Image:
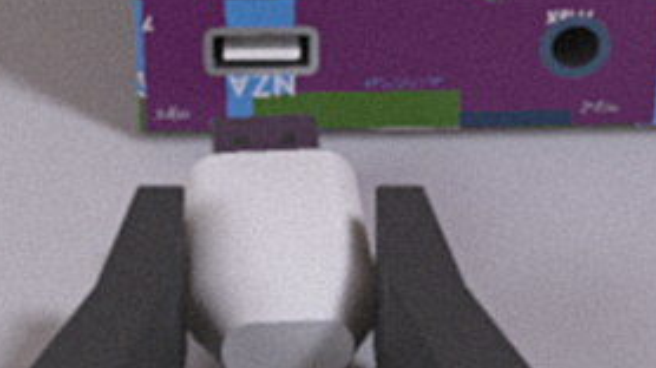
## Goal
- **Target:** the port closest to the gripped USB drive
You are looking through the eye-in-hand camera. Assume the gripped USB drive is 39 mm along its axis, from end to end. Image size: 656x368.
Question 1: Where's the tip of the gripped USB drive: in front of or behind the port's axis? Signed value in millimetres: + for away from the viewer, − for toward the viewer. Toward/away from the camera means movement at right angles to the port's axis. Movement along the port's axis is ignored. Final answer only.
0.0
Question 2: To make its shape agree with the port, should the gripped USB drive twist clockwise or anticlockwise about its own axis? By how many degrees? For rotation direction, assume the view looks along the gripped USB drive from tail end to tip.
0.0 degrees
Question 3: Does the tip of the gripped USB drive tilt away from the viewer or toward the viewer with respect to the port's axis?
away
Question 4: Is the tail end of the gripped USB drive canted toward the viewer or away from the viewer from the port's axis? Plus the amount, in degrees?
2.3 degrees toward
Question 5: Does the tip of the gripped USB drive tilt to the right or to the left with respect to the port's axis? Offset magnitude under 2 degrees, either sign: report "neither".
left
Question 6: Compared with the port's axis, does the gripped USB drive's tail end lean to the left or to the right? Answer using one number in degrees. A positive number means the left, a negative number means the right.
-2.5
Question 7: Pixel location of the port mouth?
(261, 51)
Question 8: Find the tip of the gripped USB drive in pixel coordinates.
(262, 131)
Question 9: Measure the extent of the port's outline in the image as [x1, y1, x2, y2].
[212, 33, 310, 68]
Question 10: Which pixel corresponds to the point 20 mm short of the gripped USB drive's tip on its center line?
(274, 230)
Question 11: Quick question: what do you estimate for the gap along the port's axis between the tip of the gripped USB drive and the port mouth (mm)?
18.4
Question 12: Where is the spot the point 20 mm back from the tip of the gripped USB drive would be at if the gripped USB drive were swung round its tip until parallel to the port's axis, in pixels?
(266, 237)
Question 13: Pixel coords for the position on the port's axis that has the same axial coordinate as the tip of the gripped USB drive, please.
(264, 131)
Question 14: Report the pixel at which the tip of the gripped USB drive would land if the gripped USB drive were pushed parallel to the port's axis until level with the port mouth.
(260, 51)
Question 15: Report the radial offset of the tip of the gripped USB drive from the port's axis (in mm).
0.2
